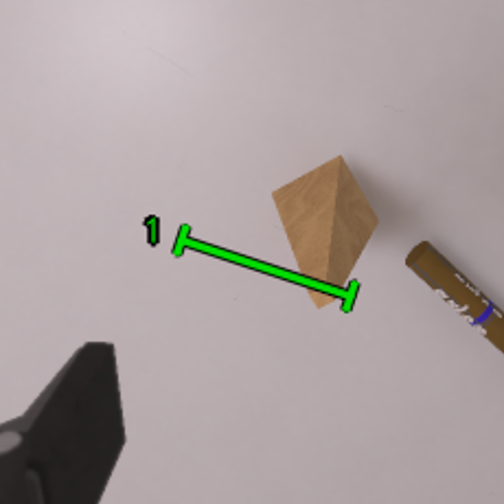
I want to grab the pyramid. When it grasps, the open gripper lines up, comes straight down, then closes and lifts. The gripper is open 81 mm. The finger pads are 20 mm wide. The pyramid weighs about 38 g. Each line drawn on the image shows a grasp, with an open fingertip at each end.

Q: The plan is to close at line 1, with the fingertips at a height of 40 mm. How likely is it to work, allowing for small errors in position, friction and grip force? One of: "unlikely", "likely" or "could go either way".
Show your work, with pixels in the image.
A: Open fingertips: (181, 240) and (350, 296)
Way in: clear.
The fingers overlap it by 22 mm from their tips.
They meet a corner or a slope.
That's too steep for friction to hold.
Answer: unlikely
